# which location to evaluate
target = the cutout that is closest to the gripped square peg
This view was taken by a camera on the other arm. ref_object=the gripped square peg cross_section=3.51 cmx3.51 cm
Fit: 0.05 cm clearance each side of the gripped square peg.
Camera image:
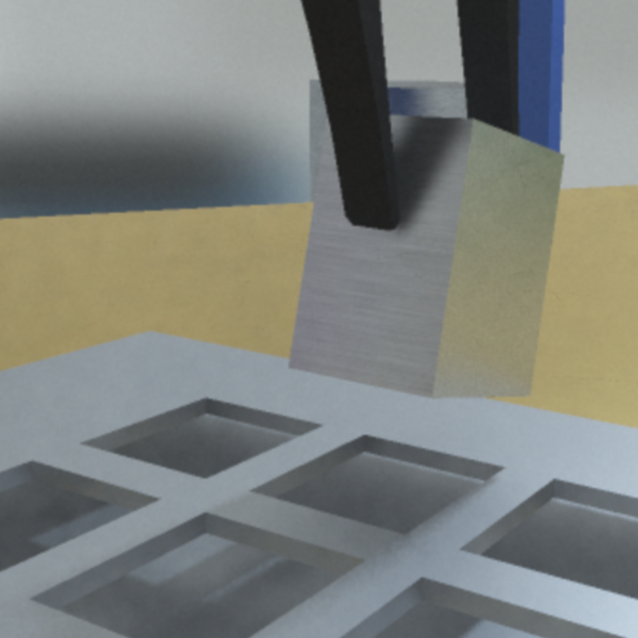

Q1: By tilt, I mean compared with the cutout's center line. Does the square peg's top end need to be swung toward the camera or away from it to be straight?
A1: The top end needs to be swung toward the camera.

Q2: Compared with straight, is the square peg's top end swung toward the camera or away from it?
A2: The top end is swung away from the camera.

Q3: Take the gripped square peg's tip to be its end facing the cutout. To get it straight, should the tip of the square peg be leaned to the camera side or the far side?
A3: Lean it 11.9° to the far side.

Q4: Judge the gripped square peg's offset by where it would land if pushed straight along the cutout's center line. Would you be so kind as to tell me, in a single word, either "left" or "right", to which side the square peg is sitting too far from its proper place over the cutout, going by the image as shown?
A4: right

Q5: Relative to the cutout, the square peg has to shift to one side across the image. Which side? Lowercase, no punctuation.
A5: left

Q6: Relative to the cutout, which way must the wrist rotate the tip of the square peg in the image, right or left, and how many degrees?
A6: Right, 8.2 degrees

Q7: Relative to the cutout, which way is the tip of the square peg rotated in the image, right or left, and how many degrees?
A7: Left, 8.2 degrees

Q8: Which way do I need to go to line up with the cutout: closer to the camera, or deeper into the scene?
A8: Closer to the camera.

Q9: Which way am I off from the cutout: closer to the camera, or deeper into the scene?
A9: Deeper into the scene.
